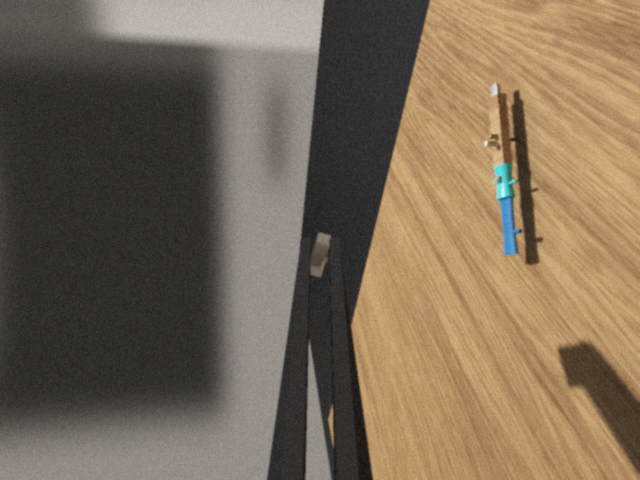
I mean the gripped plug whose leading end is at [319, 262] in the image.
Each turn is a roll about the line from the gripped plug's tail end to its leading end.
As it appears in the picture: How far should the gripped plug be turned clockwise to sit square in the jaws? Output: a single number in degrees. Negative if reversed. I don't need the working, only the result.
-16
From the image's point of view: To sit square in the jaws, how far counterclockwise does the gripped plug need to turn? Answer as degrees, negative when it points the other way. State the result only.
16
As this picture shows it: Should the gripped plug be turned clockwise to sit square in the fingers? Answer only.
No
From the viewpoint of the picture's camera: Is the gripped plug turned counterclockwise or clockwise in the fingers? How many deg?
16° clockwise
